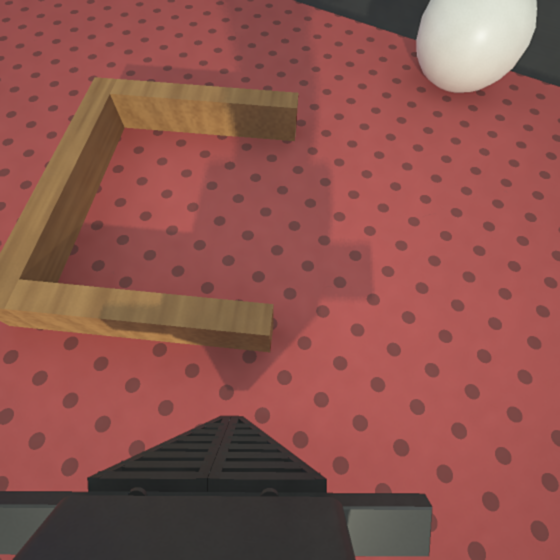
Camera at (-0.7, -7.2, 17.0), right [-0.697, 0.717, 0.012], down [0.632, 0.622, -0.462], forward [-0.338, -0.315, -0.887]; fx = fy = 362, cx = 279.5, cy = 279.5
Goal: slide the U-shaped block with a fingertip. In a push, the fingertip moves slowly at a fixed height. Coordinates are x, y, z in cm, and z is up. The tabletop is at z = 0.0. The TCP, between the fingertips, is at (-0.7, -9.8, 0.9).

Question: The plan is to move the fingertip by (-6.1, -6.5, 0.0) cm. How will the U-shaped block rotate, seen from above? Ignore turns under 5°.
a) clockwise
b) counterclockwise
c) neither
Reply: b

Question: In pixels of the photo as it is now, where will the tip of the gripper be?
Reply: (233, 241)

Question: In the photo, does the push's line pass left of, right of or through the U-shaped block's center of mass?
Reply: Right of it

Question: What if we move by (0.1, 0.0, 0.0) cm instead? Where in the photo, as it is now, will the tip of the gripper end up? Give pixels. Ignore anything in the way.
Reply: (230, 421)
